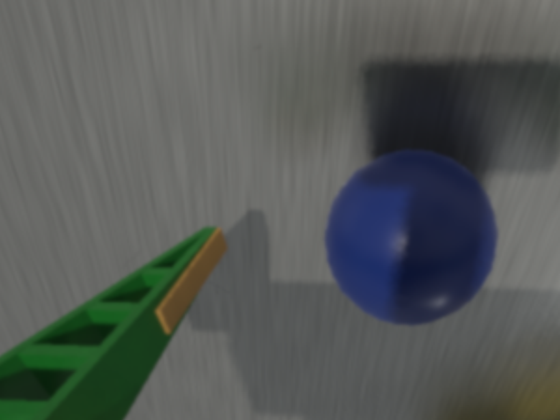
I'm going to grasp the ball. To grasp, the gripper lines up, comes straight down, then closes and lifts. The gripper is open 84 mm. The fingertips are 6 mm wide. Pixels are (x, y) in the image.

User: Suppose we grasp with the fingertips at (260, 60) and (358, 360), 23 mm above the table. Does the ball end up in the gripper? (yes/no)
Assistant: no
